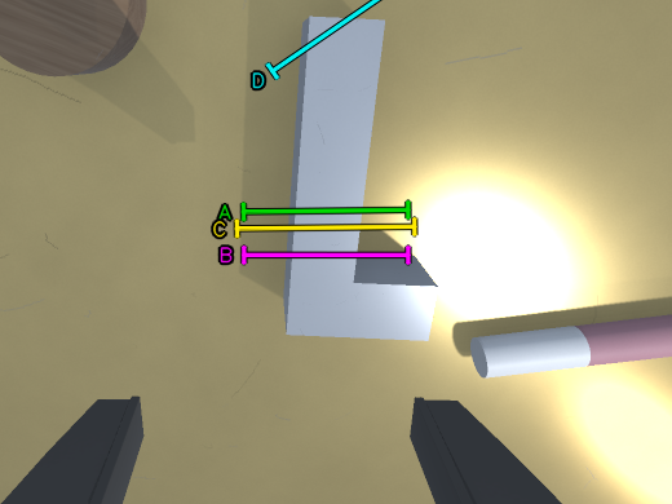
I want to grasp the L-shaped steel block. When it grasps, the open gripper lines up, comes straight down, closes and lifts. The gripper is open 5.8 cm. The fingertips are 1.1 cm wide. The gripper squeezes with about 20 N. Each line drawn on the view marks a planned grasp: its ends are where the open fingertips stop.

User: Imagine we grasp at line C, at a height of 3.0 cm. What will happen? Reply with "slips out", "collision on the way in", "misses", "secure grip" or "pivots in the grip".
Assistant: misses
